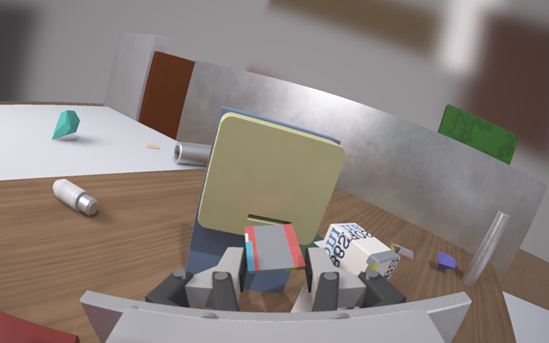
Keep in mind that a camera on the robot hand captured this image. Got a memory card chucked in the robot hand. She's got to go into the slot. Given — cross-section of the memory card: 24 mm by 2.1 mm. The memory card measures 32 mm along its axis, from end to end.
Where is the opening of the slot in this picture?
(270, 220)
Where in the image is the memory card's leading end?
(268, 226)
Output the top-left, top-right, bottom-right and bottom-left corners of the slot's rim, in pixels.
(248, 214), (292, 222), (290, 226), (247, 218)
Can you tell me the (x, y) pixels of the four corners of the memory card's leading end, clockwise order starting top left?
(244, 226), (291, 223), (291, 227), (244, 229)
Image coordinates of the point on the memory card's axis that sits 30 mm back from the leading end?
(276, 267)
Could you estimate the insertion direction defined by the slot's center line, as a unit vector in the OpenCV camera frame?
[-0.17, -0.32, 0.93]
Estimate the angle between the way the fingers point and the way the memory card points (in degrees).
11 degrees
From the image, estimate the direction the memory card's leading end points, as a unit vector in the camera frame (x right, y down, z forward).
[-0.13, -0.40, 0.91]
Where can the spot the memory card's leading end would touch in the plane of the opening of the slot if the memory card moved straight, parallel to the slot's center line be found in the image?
(266, 220)
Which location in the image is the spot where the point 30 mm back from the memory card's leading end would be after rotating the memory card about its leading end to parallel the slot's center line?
(279, 262)
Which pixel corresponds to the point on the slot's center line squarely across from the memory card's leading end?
(272, 227)
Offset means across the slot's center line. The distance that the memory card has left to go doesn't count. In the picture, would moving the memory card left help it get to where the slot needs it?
No
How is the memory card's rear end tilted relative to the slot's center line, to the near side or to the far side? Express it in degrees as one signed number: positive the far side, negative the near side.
4
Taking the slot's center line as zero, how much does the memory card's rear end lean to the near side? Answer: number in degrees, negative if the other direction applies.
-4
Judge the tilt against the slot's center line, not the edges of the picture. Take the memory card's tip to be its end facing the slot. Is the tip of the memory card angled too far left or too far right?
Too far right
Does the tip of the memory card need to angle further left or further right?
Further left
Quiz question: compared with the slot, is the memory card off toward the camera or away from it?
Toward it
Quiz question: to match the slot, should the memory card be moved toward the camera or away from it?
Away from it
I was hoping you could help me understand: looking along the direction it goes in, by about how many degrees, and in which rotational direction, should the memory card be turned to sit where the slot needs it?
17° clockwise
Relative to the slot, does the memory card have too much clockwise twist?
No.
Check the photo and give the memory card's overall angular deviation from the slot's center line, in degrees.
5 degrees
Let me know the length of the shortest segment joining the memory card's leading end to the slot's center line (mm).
2 mm
